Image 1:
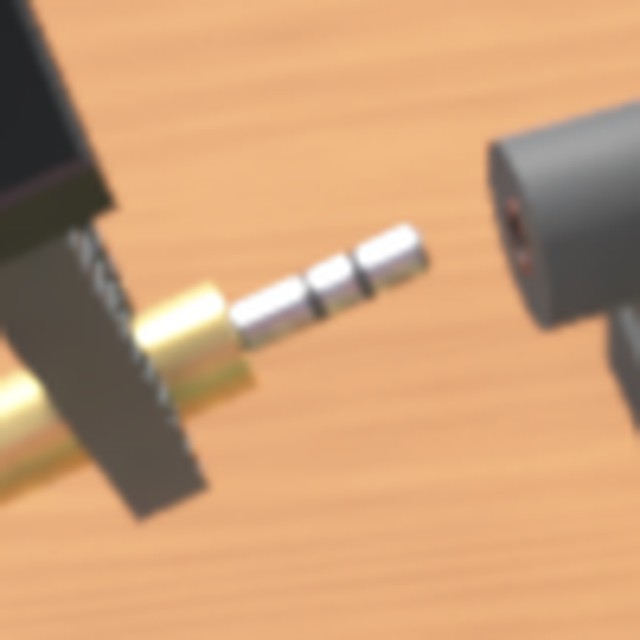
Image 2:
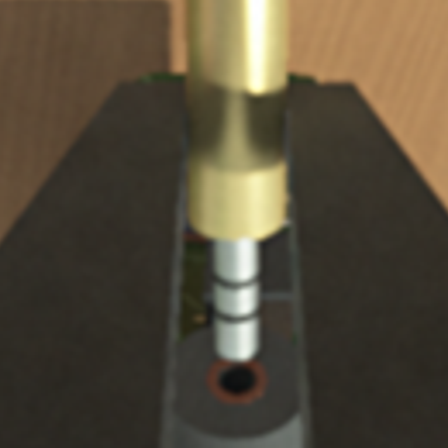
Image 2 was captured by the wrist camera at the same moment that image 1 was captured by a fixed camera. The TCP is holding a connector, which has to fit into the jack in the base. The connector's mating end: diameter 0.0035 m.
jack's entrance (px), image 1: [518, 236]
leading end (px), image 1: [424, 246]
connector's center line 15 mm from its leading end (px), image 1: [222, 340]
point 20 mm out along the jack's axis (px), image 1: [237, 314]
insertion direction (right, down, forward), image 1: [0.95, -0.26, 0.17]
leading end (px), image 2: [236, 351]
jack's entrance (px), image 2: [237, 379]
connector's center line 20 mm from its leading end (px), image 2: [236, 150]
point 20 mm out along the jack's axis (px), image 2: [240, 231]
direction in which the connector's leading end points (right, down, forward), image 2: [0.00, 0.91, 0.41]
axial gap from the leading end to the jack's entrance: 6.7 mm
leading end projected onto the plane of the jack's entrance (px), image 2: [235, 396]
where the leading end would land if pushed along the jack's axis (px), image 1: [518, 220]

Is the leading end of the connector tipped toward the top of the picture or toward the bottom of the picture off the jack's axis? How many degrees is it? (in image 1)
up, 9°

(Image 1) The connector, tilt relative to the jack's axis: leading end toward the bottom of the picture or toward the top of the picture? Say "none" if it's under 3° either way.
up

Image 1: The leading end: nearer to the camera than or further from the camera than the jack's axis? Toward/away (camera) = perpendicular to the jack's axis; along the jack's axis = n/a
nearer

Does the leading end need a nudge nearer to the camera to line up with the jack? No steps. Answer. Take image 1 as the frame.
no

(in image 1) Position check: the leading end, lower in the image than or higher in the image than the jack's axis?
higher

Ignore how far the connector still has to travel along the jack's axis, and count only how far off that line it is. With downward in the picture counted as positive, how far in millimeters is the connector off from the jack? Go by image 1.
-1.1 mm

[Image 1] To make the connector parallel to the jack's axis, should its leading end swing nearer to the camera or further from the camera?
further

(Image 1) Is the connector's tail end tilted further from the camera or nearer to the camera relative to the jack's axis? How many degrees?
further, 12°
